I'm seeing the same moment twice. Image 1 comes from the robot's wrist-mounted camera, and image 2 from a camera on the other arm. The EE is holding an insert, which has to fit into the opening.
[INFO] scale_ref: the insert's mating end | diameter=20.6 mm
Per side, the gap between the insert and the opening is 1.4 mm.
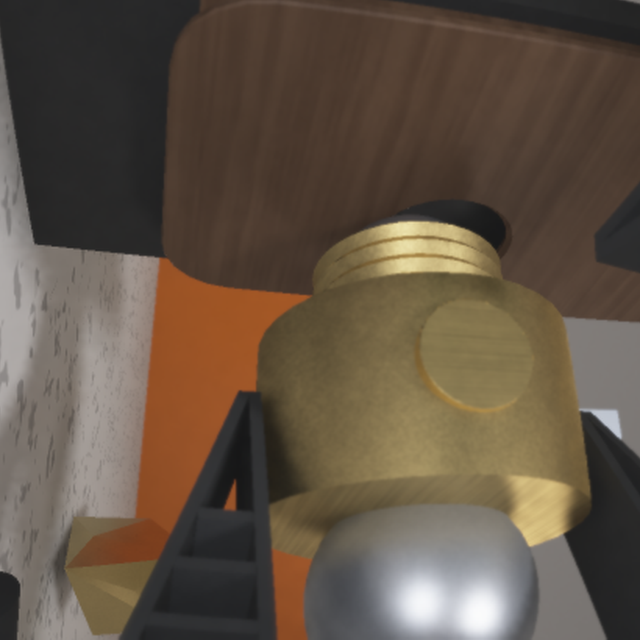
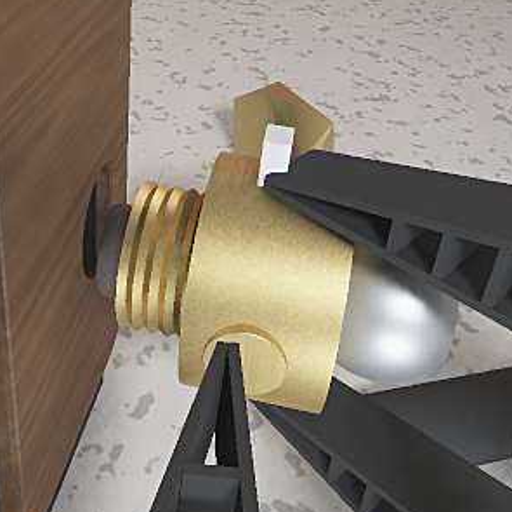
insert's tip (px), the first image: (404, 249)
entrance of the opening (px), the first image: (441, 244)
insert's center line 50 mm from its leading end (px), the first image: (420, 536)
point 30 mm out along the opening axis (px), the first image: (457, 401)
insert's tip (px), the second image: (109, 248)
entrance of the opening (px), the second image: (101, 219)
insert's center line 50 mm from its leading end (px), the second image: (341, 291)
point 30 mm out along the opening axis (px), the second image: (240, 244)
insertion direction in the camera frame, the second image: [-0.97, -0.16, 0.18]
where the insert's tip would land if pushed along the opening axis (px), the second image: (100, 246)
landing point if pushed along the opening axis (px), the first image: (403, 239)
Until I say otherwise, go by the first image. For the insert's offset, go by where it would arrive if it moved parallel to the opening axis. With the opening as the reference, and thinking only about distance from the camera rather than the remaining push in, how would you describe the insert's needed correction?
Further from the camera
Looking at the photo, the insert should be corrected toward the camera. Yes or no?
No
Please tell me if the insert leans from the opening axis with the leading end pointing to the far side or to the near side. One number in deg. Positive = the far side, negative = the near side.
0
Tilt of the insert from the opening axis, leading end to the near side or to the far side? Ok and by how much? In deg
0°
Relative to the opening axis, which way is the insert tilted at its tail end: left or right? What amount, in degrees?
0°
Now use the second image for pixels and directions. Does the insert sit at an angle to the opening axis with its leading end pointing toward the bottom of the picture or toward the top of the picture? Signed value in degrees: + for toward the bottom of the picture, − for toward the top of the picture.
0
